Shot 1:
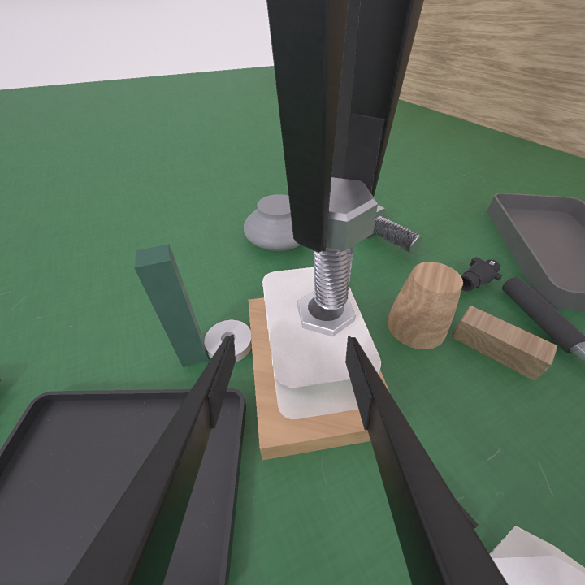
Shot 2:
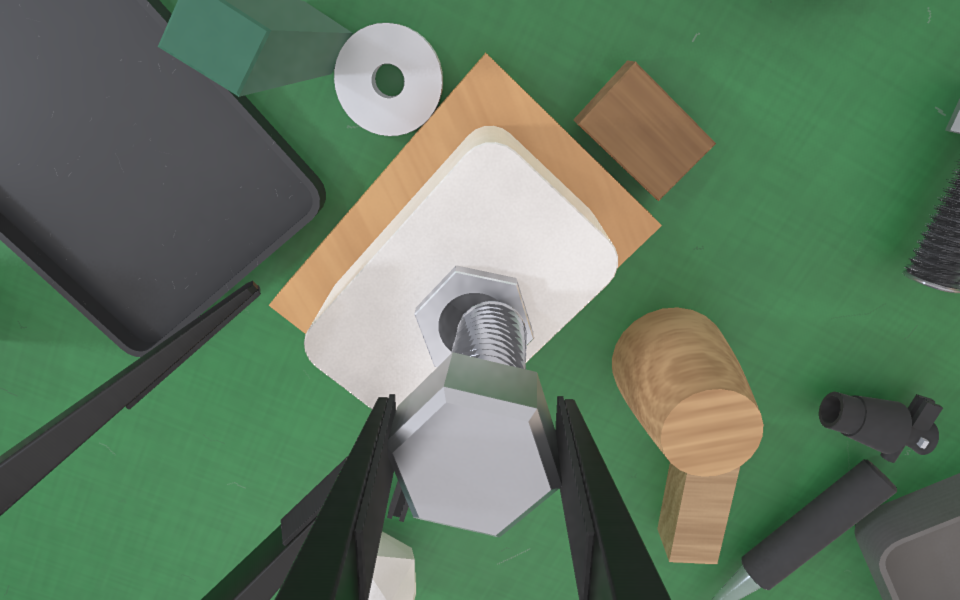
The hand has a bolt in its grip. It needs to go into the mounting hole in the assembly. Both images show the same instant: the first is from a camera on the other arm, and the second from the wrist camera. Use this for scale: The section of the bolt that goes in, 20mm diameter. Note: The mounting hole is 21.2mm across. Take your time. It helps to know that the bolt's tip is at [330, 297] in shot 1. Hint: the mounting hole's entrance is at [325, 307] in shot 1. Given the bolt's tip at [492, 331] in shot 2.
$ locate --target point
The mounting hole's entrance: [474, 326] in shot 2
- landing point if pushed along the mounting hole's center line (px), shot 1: [330, 302]
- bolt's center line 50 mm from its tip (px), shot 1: [334, 227]
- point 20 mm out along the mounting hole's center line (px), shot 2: [474, 357]
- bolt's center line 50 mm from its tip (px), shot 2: [478, 424]
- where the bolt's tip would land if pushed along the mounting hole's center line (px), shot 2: [492, 326]

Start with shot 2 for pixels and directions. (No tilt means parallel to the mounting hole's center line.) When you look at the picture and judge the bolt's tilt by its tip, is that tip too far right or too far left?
The tip is too far right.

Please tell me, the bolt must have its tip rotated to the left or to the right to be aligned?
To the left.
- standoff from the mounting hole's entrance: 4 mm

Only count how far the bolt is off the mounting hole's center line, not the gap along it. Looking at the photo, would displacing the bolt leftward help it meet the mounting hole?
Yes

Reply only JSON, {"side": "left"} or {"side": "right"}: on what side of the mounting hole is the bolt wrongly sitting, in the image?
{"side": "right"}
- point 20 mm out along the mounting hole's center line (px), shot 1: [328, 282]
